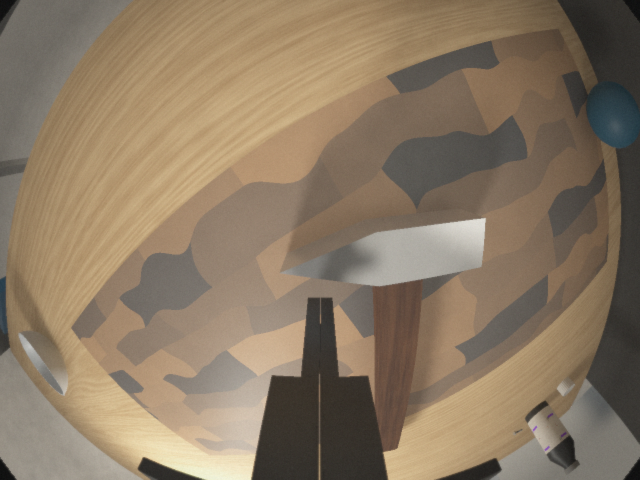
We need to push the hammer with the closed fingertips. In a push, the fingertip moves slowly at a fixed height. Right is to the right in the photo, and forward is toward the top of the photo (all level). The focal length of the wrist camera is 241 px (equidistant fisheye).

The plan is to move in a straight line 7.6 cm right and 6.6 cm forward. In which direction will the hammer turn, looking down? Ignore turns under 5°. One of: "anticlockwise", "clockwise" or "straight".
clockwise
